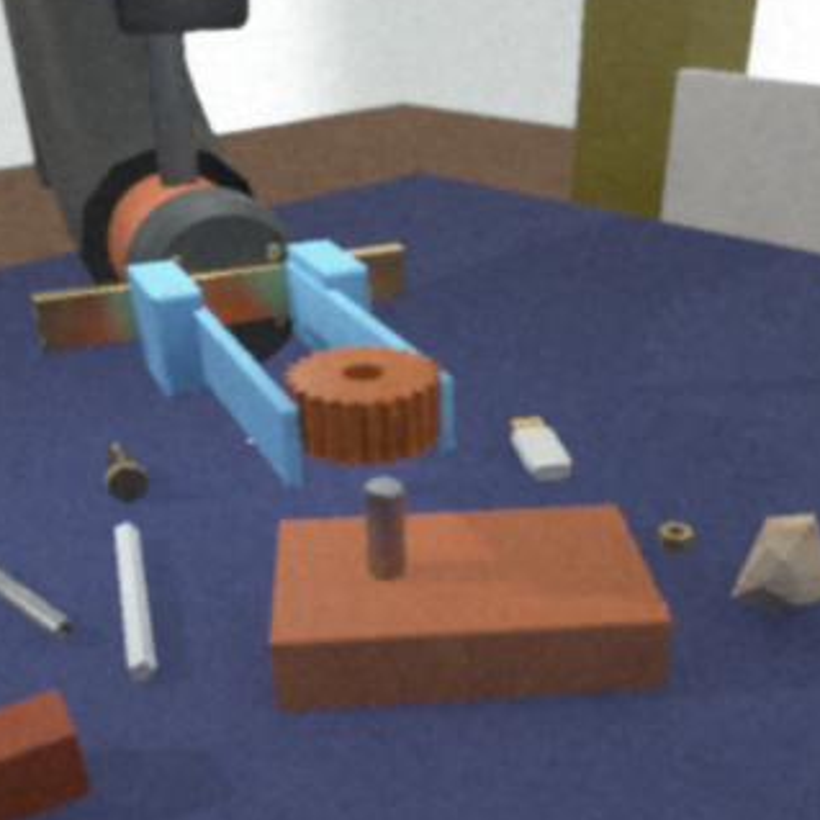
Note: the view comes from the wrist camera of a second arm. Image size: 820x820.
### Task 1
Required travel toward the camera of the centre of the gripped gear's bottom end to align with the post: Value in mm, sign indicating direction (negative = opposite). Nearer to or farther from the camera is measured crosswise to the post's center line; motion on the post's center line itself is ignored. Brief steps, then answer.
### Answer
Lower end at [366, 433], post at [383, 485]
Gap along the axis ≈ 14.7 mm
Pushed straight on, it lands at [368, 483]
Its miss has a component of 2.0 px away from the camera
Scale that way ≈ 1.81 px/mm
Offset = 2.0 / 1.81 = 1.1 mm
Final answer: 1.1
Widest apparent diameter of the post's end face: 34 px
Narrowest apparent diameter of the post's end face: 16 px
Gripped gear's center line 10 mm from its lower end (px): [364, 397]
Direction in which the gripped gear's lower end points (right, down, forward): [0.00, 0.85, 0.52]
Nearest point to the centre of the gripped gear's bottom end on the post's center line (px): [382, 434]
